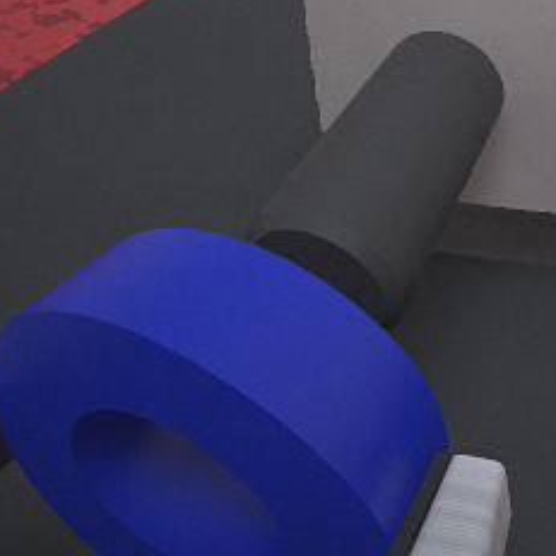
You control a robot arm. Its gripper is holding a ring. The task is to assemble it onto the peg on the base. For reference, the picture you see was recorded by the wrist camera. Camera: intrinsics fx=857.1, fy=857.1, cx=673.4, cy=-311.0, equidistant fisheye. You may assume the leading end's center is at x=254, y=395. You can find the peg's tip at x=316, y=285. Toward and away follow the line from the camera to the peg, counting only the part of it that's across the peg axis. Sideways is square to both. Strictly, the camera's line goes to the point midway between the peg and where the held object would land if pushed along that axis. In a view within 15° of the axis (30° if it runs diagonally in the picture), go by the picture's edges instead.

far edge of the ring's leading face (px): x=199, y=477
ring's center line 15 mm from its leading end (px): x=197, y=470
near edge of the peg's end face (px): x=340, y=247
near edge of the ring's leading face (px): x=329, y=283
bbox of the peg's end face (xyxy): [251, 229, 385, 336]
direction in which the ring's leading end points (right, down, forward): [0.01, 0.12, 0.99]
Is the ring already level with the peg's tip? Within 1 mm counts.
no
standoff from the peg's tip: 21.0 mm
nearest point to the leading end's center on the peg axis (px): x=249, y=390
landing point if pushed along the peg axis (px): x=320, y=291
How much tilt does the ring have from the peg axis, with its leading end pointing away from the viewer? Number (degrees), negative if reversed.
10
